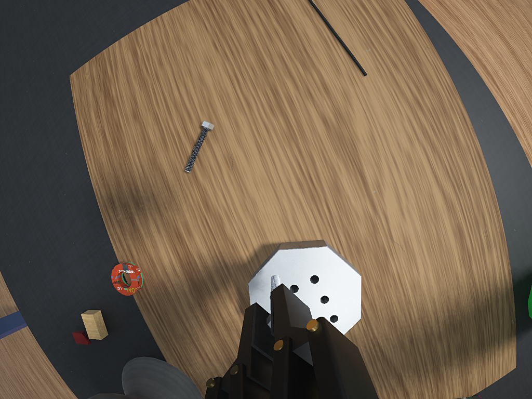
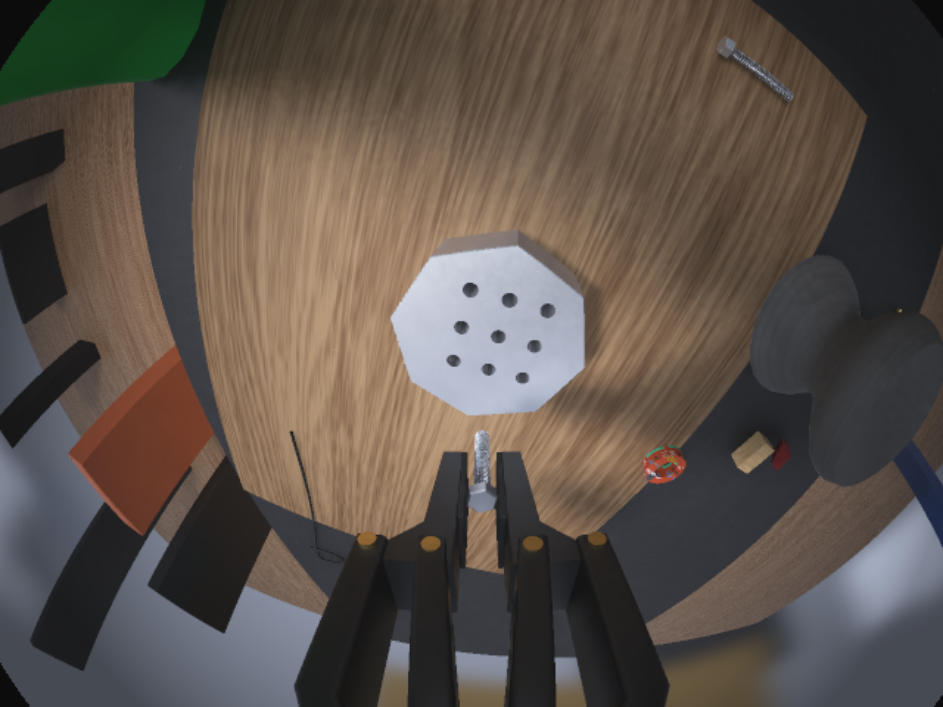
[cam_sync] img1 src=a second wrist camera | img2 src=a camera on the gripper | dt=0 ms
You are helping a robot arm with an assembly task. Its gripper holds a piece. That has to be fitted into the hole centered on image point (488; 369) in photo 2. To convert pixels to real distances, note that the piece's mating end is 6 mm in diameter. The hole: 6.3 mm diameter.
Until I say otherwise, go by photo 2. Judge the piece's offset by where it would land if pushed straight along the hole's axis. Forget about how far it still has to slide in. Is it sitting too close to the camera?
No

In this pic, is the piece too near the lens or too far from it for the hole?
Too far

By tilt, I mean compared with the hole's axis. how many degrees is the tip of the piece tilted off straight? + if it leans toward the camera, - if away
-15.8°

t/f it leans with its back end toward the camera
true

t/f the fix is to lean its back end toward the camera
false

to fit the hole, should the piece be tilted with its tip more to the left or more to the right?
right

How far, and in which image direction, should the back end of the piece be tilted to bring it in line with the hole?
3.8° to the left

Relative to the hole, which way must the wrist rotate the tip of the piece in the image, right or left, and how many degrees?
Right, 3.8 degrees
